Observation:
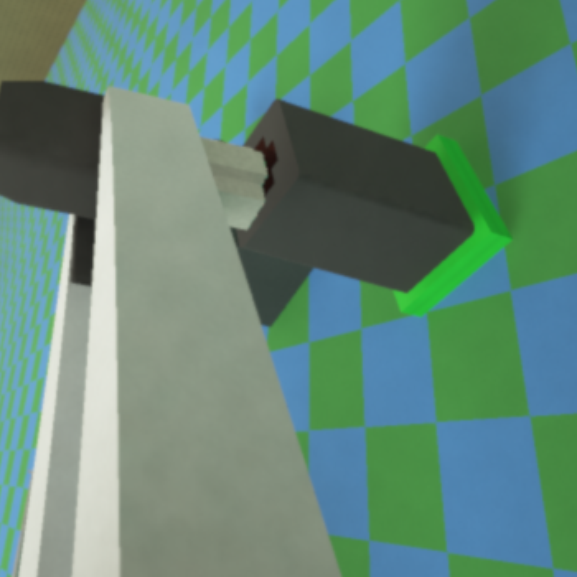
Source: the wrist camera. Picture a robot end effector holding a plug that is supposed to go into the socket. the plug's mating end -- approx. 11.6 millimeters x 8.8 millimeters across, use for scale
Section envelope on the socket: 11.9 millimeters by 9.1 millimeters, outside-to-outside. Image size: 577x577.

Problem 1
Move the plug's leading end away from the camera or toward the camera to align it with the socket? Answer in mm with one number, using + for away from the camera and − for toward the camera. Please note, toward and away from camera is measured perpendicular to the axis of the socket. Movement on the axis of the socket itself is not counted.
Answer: 10.3

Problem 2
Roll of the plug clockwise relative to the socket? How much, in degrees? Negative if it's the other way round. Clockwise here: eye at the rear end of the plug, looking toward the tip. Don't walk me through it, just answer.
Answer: -1

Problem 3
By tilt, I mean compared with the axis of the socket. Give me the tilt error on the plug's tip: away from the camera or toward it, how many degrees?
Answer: Toward the camera, 3°

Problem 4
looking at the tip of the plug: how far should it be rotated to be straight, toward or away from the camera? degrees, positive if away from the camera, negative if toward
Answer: +3°

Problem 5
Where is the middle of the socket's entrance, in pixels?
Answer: (259, 171)

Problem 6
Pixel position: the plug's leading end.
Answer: (251, 188)

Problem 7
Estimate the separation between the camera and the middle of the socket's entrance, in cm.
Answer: 11.9 cm

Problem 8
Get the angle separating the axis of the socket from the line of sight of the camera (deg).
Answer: 64°

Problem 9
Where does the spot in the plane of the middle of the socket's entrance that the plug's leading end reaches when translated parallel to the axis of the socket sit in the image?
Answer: (281, 197)

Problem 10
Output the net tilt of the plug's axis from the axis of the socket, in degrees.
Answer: 5°
